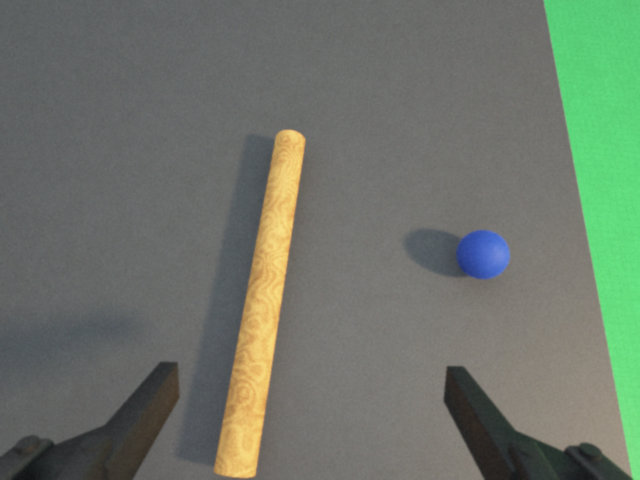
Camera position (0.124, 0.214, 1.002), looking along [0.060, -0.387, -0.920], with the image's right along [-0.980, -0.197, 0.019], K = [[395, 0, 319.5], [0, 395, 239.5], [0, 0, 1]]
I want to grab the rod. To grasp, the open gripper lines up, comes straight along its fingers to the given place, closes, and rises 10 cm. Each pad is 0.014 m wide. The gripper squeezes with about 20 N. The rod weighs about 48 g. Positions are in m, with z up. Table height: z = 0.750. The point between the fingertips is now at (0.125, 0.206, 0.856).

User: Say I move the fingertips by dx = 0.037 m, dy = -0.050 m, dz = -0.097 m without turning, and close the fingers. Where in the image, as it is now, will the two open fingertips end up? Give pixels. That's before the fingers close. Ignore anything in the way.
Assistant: (196, 295) and (344, 297)

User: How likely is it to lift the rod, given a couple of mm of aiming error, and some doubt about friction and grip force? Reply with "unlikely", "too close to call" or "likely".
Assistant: likely
